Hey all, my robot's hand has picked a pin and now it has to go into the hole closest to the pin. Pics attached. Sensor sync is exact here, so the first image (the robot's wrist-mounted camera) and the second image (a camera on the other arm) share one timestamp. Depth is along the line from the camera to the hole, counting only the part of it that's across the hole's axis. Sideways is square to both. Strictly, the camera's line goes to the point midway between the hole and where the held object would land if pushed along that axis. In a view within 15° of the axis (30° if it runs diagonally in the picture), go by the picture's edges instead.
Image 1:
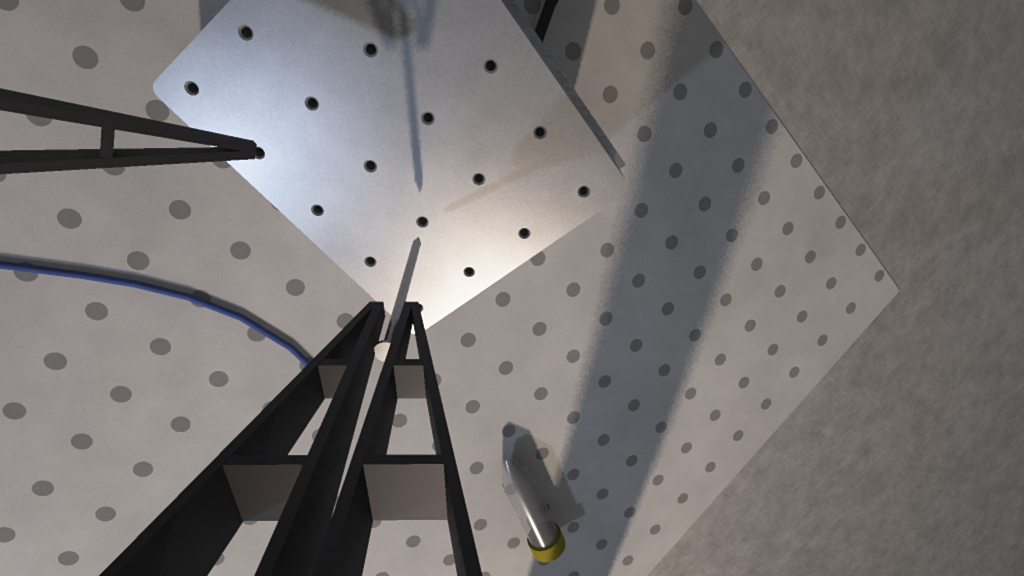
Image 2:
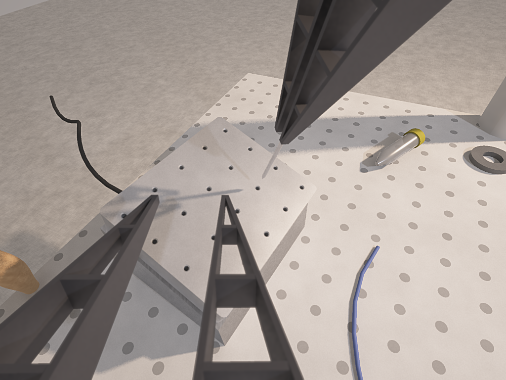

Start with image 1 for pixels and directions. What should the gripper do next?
It's lined up and straight, so push it straight in.
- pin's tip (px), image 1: [418, 237]
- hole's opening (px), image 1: [422, 222]
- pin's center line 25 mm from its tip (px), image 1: [407, 275]
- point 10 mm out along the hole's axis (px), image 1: [418, 234]
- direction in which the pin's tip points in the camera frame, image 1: [-0.02, -0.52, 0.85]
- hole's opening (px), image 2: [257, 187]
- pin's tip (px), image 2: [262, 178]
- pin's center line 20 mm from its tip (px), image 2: [271, 162]
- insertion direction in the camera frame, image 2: [-0.24, 0.50, 0.83]
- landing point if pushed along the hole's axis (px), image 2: [257, 187]
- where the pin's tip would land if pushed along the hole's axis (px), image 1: [422, 222]
